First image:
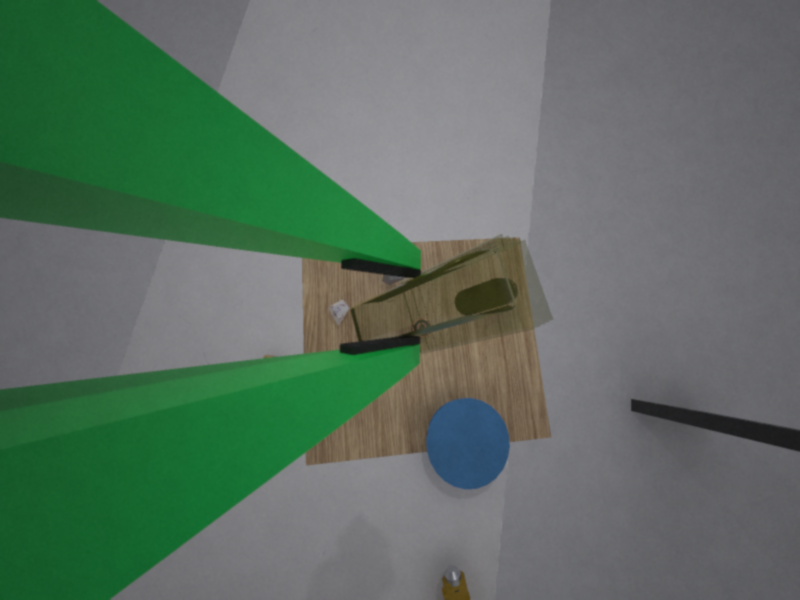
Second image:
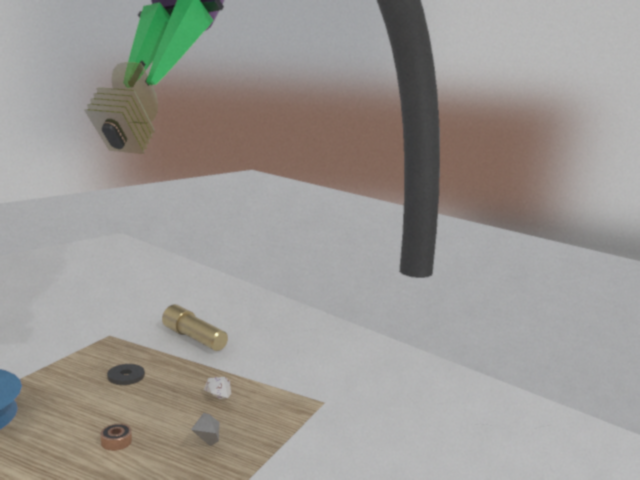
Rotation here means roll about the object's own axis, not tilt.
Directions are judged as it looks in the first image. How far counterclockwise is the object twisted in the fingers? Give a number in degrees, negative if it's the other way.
17
